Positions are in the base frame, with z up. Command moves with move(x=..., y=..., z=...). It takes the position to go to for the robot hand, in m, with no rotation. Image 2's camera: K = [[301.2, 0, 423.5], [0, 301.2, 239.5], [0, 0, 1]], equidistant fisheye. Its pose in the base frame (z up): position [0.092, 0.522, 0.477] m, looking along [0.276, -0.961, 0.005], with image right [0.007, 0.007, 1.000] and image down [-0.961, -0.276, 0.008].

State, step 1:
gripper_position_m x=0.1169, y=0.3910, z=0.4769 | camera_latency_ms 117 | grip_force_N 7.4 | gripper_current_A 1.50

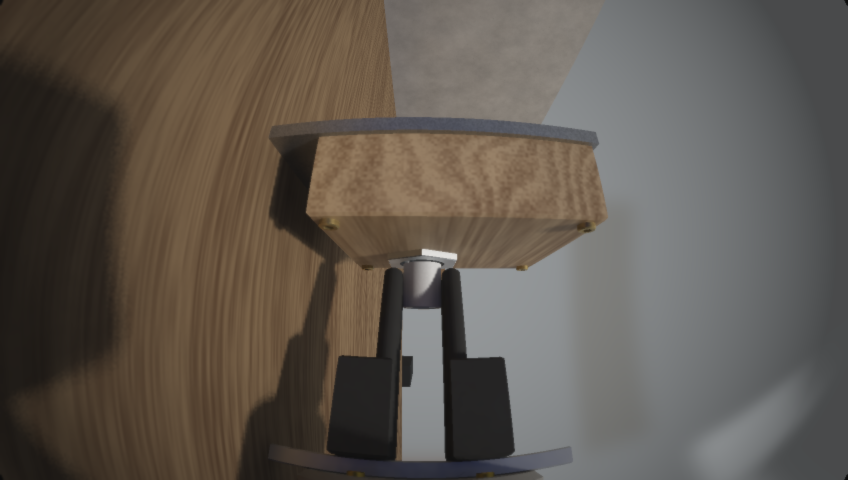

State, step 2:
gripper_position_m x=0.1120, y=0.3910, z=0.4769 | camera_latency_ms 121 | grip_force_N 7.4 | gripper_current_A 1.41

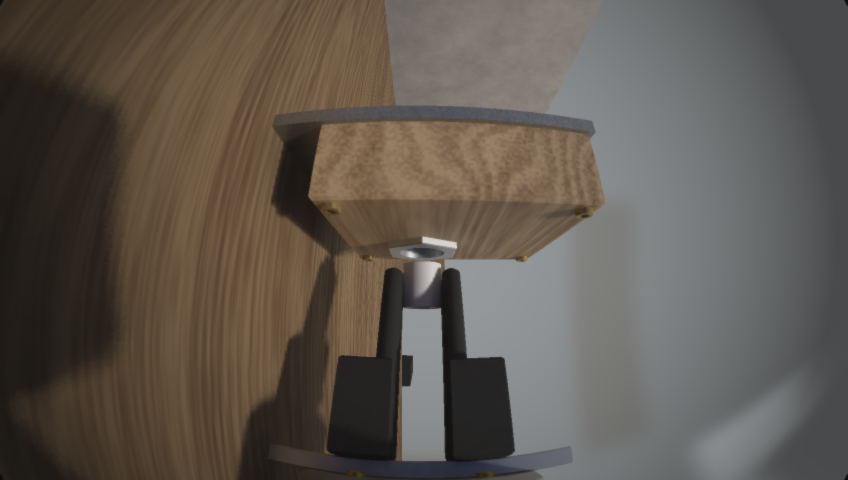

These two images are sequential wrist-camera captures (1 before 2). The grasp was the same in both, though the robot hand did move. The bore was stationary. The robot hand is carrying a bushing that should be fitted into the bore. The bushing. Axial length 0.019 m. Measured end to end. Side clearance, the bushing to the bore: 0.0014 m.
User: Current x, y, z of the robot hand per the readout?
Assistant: x=0.1120, y=0.3910, z=0.4769
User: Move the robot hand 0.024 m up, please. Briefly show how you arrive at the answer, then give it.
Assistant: Now at x=0.1120, y=0.3910, z=0.4769
Move by x=0.0000, y=0.0000, z=0.0240
x: 0.1120 + 0.0000 = 0.1120
y: 0.3910 + 0.0000 = 0.3910
z: 0.4769 + 0.0240 = 0.5009
Answer: move(x=0.1120, y=0.3910, z=0.5009)
